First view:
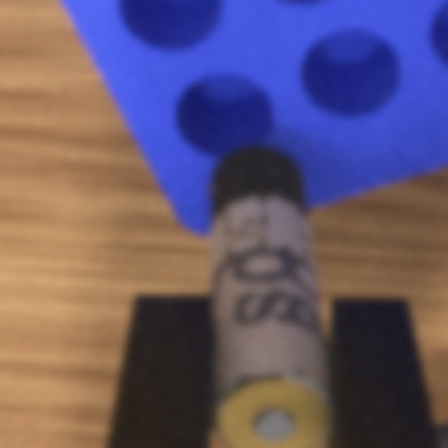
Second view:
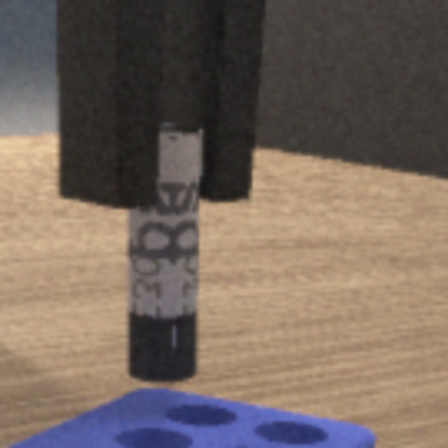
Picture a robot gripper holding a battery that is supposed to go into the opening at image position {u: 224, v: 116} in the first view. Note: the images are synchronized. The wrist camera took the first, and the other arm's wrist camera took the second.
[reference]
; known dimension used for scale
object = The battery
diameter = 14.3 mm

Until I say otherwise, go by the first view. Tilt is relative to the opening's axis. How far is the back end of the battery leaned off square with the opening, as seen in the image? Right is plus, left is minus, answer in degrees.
2°

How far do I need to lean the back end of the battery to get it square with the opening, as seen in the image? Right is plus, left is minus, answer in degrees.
-2°

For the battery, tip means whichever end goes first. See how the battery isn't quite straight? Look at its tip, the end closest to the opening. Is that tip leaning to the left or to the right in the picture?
Left

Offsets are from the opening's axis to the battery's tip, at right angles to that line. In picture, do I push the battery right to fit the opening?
No

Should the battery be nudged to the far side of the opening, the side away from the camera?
No

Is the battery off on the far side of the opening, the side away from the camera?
Yes

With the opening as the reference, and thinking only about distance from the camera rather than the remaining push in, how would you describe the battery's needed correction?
Closer to the camera
